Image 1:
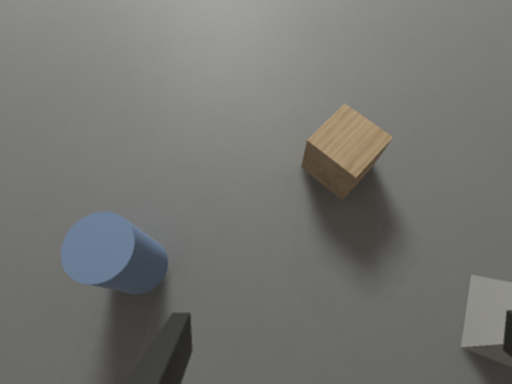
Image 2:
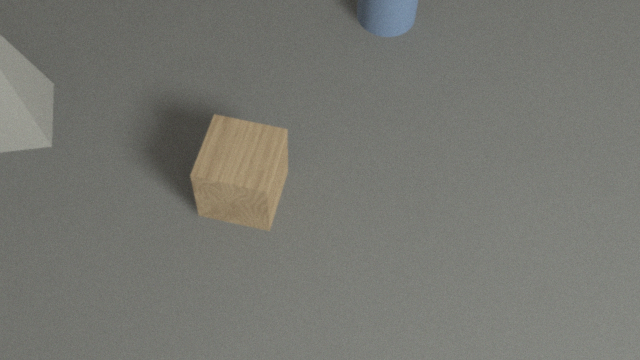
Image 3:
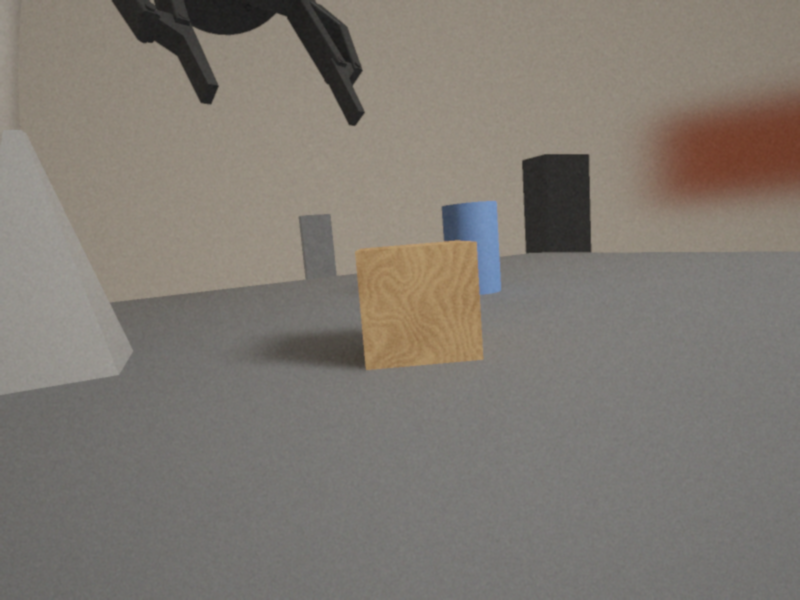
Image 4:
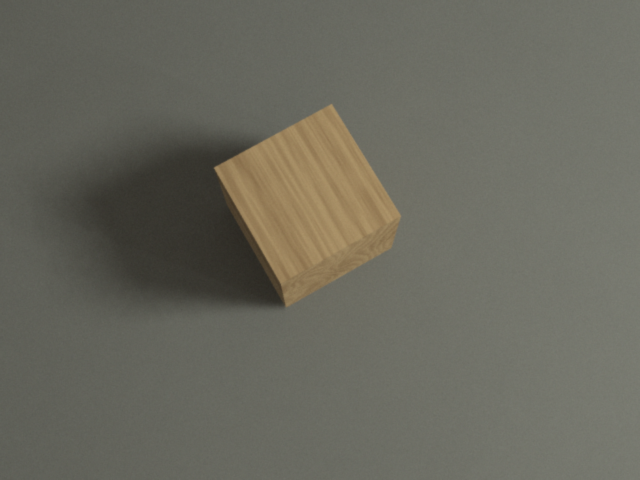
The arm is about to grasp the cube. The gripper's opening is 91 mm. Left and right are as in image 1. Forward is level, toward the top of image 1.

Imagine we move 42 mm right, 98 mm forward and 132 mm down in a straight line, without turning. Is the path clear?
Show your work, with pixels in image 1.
Path of the gripper's tip: (346, 331) to (348, 191)
Height above the table: 120 mm to -12 mm
After 151 mm, a finger hits the table at (278, 207).
Answer: No
